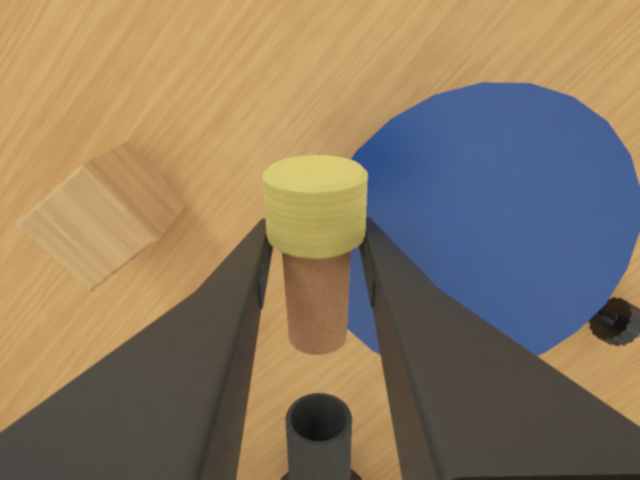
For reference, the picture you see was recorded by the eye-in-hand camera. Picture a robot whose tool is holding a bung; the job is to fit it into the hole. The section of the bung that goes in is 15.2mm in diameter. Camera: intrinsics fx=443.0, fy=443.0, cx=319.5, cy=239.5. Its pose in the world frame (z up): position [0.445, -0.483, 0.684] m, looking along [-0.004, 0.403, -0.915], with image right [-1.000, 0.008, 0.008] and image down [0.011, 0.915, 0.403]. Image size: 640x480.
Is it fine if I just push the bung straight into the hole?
Yes. It's lined up and straight, so slide it straight in.
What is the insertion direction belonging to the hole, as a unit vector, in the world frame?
[0.00, 1.00, -0.06]
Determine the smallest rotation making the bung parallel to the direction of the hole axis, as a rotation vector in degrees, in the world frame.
[0, 0, 0]
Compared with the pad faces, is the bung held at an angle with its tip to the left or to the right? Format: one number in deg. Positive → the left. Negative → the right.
0
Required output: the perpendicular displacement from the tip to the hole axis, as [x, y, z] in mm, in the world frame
[0.0, 0.0, 0.1]
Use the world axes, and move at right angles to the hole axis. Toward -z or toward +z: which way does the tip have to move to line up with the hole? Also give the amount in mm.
+z, 0.1 mm
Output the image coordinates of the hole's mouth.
(318, 417)
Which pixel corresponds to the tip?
(317, 335)
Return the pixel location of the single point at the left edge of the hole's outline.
(290, 417)
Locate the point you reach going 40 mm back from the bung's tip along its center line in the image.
(315, 180)
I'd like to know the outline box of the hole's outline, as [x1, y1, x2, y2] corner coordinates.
[290, 395, 346, 441]
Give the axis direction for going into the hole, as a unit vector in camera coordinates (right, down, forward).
[0.01, 0.89, 0.46]
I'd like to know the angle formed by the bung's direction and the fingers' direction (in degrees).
90°
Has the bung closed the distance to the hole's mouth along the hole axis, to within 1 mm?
no
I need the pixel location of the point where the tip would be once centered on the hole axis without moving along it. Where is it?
(317, 335)
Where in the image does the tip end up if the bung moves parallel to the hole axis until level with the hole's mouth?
(318, 417)
